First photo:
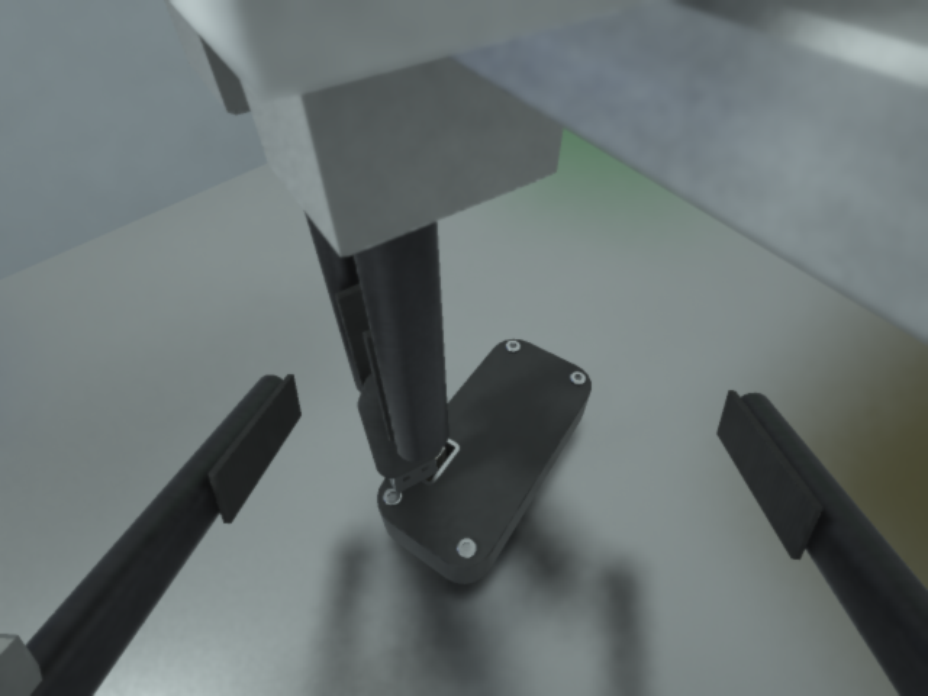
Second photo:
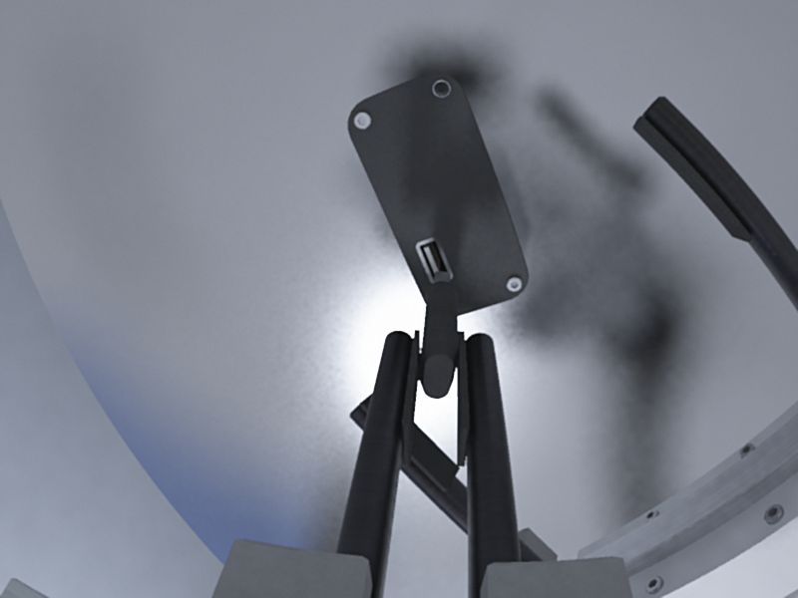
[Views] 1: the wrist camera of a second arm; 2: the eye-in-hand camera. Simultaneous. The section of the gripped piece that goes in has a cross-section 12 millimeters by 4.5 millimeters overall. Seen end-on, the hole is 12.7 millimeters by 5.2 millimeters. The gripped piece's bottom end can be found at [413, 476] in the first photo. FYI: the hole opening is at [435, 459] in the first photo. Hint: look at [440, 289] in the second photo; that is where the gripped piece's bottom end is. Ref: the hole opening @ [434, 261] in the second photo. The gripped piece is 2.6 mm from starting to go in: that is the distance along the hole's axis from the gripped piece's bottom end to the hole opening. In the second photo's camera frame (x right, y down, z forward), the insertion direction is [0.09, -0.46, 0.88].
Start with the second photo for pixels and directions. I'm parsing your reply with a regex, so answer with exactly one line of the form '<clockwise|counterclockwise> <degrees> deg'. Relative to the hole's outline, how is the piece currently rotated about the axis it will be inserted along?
clockwise 26 deg
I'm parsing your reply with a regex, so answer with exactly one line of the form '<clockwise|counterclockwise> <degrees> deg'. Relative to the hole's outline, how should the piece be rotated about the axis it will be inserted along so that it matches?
counterclockwise 26 deg
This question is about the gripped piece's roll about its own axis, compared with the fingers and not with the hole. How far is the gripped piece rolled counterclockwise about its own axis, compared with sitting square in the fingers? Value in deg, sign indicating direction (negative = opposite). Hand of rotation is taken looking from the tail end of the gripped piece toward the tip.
-4
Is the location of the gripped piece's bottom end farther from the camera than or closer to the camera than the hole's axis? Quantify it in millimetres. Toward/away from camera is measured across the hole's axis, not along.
Farther, 8.0 mm
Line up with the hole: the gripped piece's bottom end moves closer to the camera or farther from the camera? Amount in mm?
Closer, 8.0 mm
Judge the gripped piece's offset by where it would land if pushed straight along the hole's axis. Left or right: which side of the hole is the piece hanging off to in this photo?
right
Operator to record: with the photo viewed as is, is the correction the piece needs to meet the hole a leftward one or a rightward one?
Leftward
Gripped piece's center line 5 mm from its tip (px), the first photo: [412, 467]
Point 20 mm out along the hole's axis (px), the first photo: [432, 421]
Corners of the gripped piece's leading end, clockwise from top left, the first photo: [389, 480], [429, 459], [437, 472], [396, 494]
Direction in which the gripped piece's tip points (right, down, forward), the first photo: [0.00, 0.64, 0.77]
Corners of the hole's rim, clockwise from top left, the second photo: [418, 245], [435, 240], [449, 276], [434, 281]
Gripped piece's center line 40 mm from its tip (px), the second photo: [438, 366]
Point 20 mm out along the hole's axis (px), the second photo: [432, 290]
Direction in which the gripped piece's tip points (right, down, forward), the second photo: [0.09, -0.46, 0.88]
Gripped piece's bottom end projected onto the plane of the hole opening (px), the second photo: [441, 285]
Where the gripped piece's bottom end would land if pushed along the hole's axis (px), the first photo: [414, 480]
